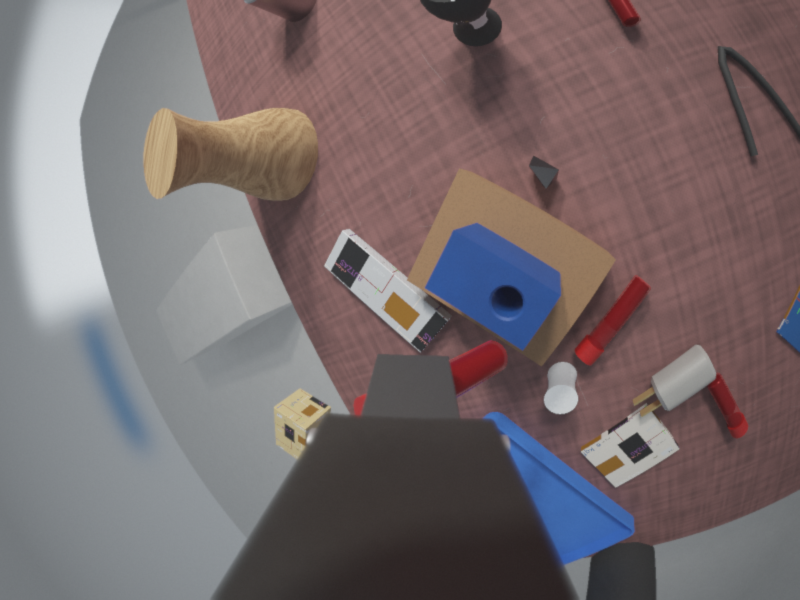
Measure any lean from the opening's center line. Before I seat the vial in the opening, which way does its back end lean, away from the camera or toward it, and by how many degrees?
Away from the camera, by 9 degrees.
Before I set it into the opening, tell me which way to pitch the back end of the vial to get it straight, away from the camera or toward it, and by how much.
Toward the camera by 9°
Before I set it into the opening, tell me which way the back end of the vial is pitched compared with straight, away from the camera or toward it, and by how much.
Away from the camera by 9°
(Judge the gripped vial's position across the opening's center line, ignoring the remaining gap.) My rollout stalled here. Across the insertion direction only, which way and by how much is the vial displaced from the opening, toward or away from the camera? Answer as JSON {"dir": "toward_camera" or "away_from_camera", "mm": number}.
{"dir": "away_from_camera", "mm": 18}
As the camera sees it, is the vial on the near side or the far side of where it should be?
the far side
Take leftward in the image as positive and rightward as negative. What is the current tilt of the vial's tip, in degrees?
-24°
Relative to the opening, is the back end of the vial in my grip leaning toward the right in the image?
No
